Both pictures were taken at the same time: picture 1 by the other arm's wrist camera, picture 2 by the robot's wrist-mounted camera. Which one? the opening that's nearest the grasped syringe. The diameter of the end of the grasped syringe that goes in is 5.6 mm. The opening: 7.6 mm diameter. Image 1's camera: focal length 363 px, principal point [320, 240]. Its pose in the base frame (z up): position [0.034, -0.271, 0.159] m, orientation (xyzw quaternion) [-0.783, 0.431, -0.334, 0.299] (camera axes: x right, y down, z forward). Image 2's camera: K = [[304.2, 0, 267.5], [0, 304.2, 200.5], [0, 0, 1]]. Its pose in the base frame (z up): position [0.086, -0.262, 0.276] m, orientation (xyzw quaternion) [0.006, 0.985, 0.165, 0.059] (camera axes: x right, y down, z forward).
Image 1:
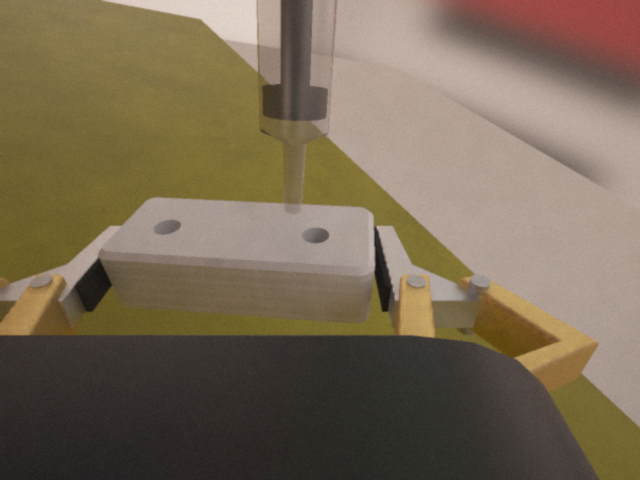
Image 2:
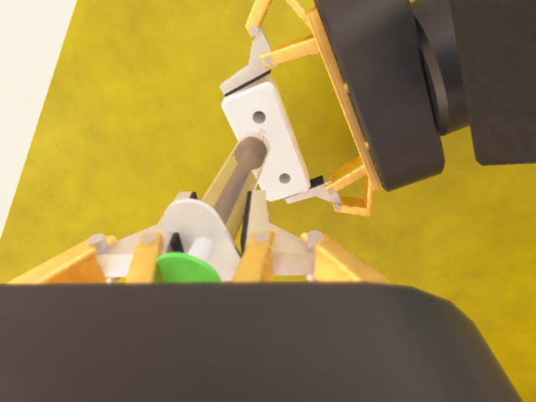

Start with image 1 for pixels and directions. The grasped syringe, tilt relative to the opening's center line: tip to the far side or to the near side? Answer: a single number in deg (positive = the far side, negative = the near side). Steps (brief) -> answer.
If it were straight, the grasped syringe would be seen about 59° from end-on
It's seen about 67° from end-on
Its back end leans 67 - 59 = 8° to the far side, so its tip points to the near side
=> -8

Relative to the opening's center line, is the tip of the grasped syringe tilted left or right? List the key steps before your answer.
Tip at [293, 210]
30 mm back along its center line: [295, 88]
If it were straight, that would be at [286, 91]
The difference has a component of 8.8 px right
At about 4.54 px/mm, that's 8.8 / 4.54 = 1.9 mm
Its back end leans asin(1.9 / 30) = 4° that way, so its tip points left
=> Left

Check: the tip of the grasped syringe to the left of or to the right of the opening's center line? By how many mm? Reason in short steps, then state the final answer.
Tip at [293, 210], opening at [315, 235]
Gap along the axis ≈ 7.4 mm
Pushed straight in, it lands at [294, 233]
Its miss has a component of 21.1 px left
Scale that way ≈ 3.63 px/mm
Offset = 21.1 / 3.63 = 5.8 mm
=> Left, 5.8 mm
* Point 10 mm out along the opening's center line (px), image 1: [315, 203]
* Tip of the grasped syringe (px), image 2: [261, 131]
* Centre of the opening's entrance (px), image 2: [259, 117]
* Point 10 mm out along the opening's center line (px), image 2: [258, 123]
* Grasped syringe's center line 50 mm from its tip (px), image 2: [238, 177]
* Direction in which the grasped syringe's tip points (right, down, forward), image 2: [0.18, -0.57, 0.80]
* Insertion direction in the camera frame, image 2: [0.02, -0.56, 0.83]
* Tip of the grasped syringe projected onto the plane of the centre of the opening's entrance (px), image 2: [262, 127]

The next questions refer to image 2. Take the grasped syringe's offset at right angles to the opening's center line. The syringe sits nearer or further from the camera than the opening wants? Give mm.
Further, 5.4 mm.

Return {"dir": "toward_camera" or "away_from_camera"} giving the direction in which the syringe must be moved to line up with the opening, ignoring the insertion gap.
{"dir": "toward_camera"}
